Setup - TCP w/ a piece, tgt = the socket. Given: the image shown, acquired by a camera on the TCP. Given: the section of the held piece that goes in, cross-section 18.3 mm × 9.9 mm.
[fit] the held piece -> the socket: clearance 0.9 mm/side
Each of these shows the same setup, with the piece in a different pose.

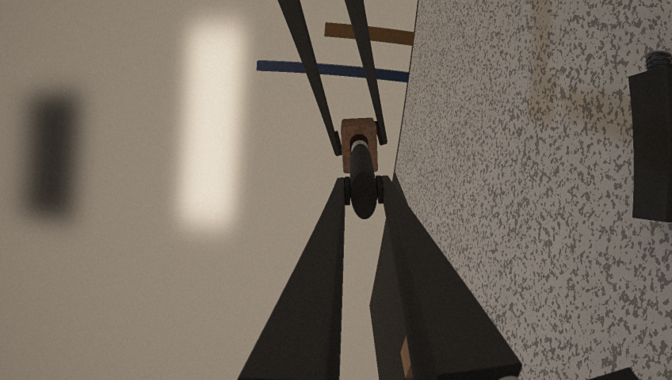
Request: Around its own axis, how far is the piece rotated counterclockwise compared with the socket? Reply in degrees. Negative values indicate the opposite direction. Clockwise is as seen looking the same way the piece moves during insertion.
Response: 0.0

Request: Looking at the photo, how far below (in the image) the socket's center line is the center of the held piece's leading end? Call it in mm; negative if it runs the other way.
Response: 0.0

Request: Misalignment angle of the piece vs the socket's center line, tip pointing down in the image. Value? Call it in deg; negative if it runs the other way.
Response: 0.0

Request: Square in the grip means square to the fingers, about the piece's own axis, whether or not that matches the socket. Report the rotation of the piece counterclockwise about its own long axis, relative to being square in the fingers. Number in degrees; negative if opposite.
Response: 0.0

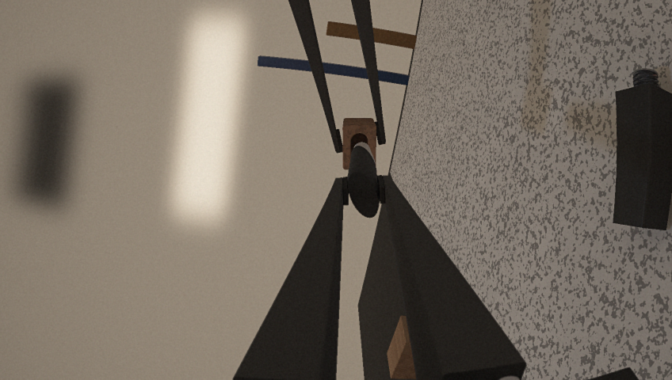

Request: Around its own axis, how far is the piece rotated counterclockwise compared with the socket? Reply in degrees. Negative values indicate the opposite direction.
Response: 21.9

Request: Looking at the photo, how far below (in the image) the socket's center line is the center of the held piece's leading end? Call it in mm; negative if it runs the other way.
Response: -1.1

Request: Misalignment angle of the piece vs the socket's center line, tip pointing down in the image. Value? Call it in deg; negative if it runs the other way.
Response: 1.0

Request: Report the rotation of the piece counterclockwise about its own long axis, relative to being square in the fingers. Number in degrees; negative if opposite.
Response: 19.0

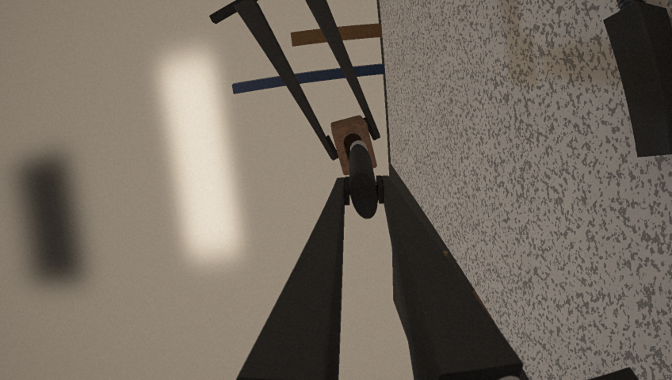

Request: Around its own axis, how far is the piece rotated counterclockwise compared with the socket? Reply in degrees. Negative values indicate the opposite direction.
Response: -2.4

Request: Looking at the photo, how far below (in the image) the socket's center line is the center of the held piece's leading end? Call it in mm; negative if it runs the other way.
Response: 0.8

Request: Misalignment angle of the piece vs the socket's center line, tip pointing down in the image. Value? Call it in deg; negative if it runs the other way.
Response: -0.6

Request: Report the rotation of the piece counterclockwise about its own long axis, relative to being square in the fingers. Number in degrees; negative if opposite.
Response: 9.1
